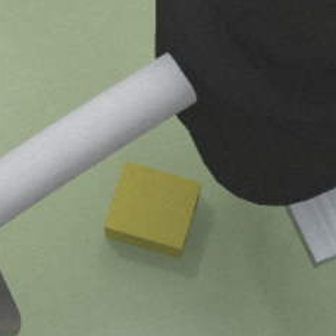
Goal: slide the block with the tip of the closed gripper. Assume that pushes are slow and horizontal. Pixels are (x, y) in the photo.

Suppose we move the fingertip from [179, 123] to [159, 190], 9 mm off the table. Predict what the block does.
It slides along with almost no turn.
